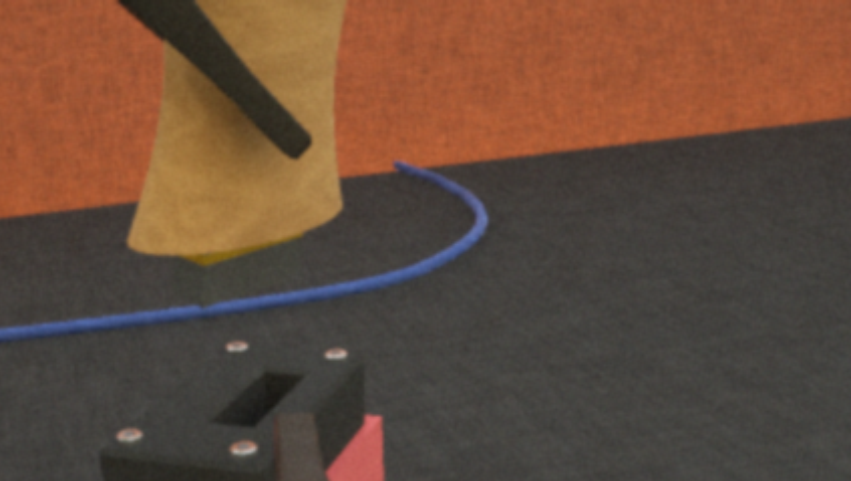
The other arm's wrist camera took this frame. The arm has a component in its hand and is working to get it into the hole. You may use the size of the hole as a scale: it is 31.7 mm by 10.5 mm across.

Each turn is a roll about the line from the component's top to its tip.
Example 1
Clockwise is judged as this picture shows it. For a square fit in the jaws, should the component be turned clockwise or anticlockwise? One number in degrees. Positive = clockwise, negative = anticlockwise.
29
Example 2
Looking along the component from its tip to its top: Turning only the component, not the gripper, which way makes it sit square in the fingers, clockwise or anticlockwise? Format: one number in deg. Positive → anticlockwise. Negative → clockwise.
29
